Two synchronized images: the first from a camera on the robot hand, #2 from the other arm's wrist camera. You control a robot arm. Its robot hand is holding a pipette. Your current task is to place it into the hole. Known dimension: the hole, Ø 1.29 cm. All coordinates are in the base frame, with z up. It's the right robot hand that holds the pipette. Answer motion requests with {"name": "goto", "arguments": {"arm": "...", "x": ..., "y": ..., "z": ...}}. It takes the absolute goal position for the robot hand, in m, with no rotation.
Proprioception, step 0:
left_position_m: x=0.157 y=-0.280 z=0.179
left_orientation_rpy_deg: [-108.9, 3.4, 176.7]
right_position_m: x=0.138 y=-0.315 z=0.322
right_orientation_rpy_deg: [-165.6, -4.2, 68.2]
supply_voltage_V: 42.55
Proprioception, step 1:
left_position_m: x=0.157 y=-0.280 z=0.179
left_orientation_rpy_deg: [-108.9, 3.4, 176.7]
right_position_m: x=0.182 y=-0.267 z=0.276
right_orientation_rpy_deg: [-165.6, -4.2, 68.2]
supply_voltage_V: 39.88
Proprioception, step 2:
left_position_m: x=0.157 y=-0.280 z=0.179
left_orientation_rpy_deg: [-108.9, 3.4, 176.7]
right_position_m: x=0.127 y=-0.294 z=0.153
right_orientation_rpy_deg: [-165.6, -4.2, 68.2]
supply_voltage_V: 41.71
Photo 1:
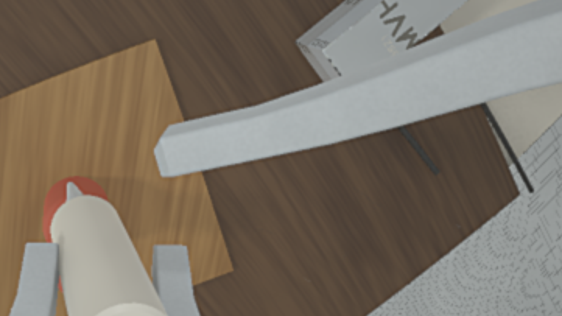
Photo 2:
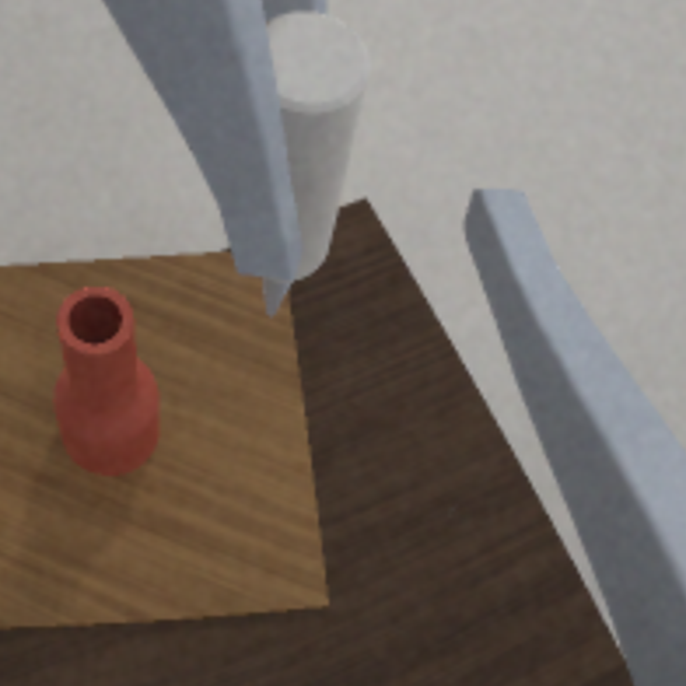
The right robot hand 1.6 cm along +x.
{"name": "goto", "arguments": {"arm": "right", "x": 0.143, "y": -0.294, "z": 0.153}}
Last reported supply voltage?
41.71 V
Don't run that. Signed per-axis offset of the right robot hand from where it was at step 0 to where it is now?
x=-0.011 y=0.021 z=-0.169
